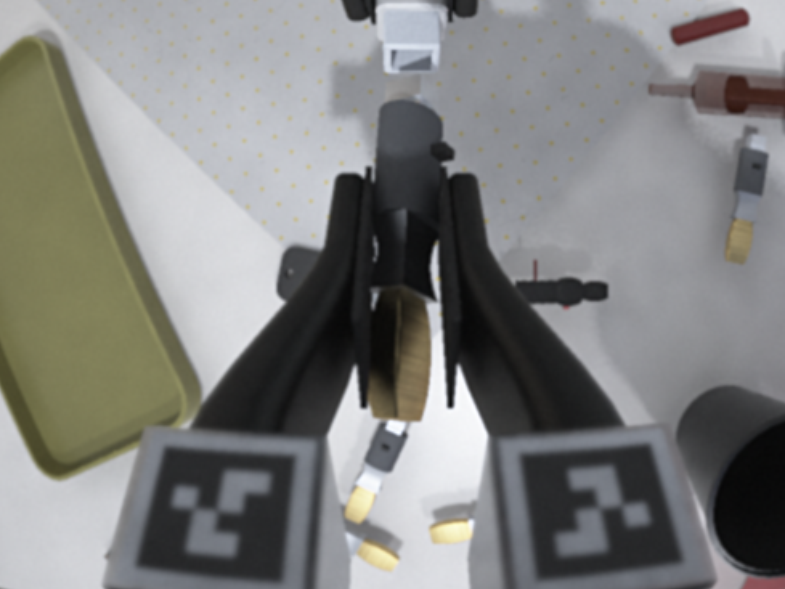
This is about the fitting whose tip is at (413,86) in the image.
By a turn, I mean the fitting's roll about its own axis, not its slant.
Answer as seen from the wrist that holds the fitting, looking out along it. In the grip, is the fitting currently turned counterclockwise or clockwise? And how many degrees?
Counterclockwise, 29°
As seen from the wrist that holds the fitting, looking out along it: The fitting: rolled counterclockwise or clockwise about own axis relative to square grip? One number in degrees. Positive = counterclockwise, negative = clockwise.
+29
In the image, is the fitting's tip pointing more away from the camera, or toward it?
Away
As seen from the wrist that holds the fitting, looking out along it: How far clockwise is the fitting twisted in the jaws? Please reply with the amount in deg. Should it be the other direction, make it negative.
-29
